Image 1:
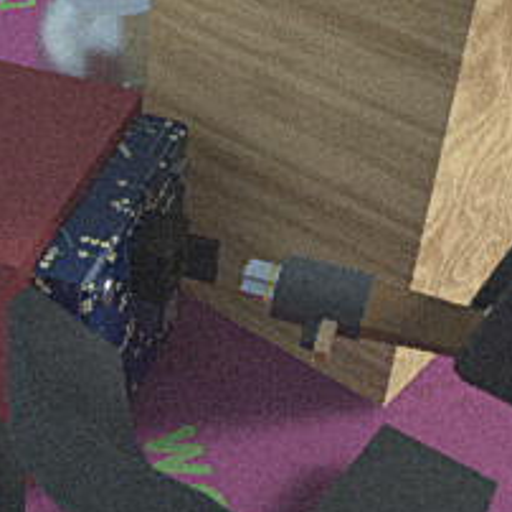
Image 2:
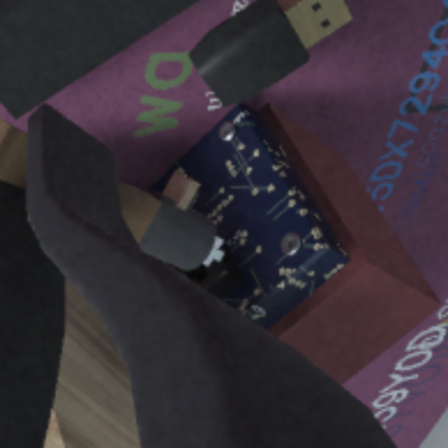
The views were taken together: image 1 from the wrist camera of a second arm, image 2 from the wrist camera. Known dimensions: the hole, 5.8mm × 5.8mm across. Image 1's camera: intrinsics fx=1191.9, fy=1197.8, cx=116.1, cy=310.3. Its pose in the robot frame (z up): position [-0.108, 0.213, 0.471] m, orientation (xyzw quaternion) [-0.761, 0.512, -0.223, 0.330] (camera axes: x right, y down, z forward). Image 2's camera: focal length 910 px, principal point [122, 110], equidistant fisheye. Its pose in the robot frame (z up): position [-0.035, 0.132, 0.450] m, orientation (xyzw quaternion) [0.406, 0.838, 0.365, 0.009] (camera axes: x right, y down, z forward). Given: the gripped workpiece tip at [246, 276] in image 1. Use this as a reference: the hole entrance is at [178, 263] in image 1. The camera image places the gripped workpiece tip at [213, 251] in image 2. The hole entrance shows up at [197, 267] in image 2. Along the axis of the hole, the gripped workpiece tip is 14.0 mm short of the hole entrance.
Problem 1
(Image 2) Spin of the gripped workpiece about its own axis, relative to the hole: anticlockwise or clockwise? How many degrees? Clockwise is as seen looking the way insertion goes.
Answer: Can't tell exactly from this view: somewhere between 12° anticlockwise and 41° anticlockwise. I'd look again from closer, or from another side.

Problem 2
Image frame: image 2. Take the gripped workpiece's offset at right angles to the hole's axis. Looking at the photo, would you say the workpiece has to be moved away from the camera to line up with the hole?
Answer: Yes

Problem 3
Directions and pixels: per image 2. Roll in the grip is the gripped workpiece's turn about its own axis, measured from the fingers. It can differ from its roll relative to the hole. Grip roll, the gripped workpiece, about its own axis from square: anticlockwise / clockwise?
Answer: anticlockwise
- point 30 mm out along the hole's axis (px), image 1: [362, 311]
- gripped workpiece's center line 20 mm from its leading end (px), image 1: [383, 312]
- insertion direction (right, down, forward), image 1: [-0.93, -0.26, 0.27]
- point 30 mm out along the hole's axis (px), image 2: [86, 217]
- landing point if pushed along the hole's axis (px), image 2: [261, 274]
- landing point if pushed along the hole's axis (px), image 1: [155, 252]
